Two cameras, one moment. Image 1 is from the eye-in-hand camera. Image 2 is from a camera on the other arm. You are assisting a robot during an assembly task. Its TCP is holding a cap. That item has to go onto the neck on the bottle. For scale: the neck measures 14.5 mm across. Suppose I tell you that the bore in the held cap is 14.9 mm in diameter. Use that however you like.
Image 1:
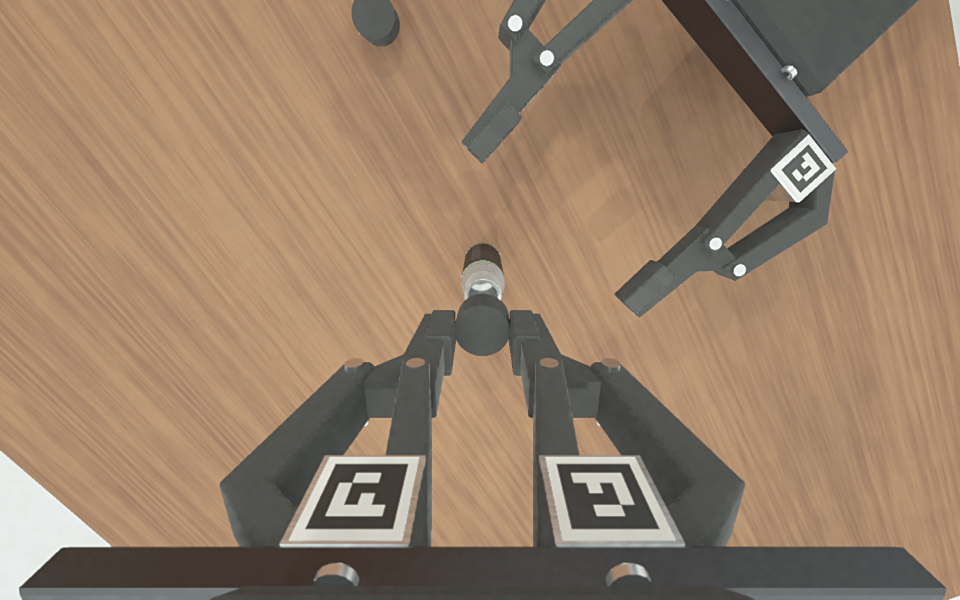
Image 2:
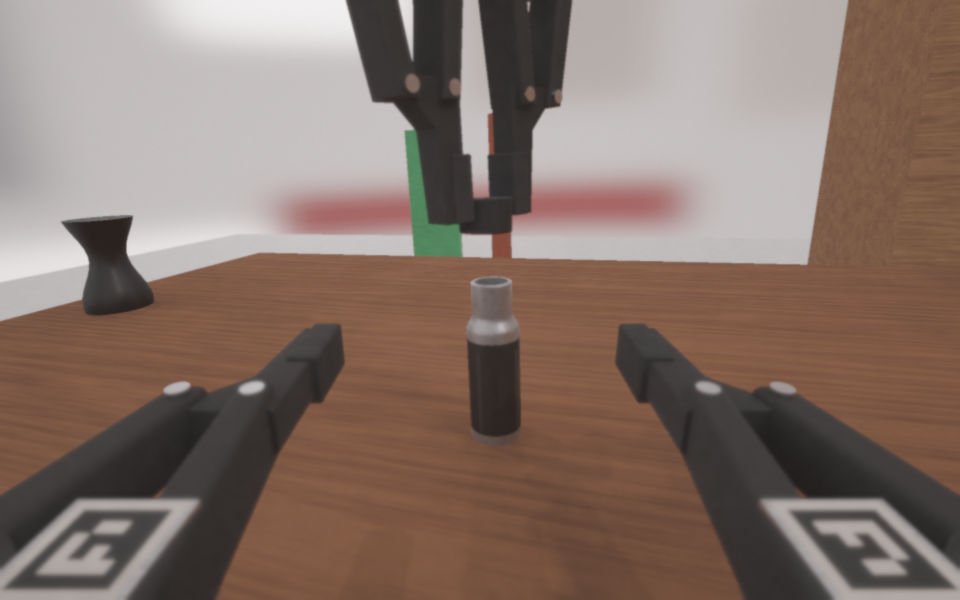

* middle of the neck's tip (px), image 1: (482, 296)
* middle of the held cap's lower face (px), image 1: (483, 317)
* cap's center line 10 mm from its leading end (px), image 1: (482, 329)
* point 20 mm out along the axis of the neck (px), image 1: (482, 316)
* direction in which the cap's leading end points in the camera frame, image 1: [0.04, -0.34, 0.94]
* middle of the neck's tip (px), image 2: (491, 281)
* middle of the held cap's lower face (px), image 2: (485, 232)
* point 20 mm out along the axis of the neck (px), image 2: (489, 224)
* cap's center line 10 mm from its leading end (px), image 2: (485, 202)
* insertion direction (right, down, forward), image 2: [0.04, 0.96, 0.28]
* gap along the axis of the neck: 17.2 mm
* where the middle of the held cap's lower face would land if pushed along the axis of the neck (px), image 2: (487, 280)
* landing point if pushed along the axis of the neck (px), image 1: (483, 300)
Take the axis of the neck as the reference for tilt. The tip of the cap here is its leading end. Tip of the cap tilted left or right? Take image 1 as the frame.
Right
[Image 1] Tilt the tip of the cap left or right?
Left
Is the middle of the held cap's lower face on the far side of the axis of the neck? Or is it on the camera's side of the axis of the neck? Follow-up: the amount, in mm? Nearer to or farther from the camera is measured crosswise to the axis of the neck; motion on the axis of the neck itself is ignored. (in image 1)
far side, 1.7 mm
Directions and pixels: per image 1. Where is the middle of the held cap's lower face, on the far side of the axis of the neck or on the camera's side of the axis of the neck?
far side
